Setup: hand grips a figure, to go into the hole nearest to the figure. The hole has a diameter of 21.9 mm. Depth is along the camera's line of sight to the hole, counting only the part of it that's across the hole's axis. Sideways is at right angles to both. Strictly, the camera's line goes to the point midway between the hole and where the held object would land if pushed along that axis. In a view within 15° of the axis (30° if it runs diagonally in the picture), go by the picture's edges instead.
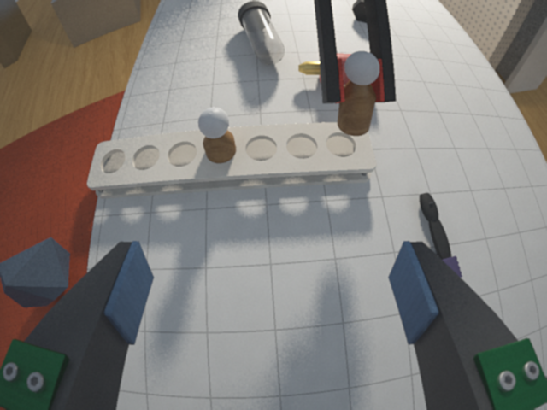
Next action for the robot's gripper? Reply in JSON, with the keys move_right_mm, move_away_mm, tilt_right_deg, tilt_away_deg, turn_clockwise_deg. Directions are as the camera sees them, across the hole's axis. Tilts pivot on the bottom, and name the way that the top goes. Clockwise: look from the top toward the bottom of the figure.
{"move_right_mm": -4.0, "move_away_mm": 0.0, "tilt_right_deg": 6, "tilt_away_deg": -4, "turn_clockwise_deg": 0}
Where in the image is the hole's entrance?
x=341, y=144
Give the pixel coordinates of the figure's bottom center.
x=353, y=124
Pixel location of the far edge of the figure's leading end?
x=356, y=114
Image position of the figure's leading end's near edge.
x=350, y=135
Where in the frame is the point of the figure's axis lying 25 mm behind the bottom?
x=358, y=94
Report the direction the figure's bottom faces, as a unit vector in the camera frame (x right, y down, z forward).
[0.09, 0.52, 0.85]
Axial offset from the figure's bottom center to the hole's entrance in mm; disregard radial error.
24 mm
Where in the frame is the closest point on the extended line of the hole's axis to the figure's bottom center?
x=347, y=122
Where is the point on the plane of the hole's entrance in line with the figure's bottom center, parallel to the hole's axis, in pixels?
x=346, y=146
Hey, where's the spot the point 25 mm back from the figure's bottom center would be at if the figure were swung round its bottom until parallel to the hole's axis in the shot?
x=362, y=97
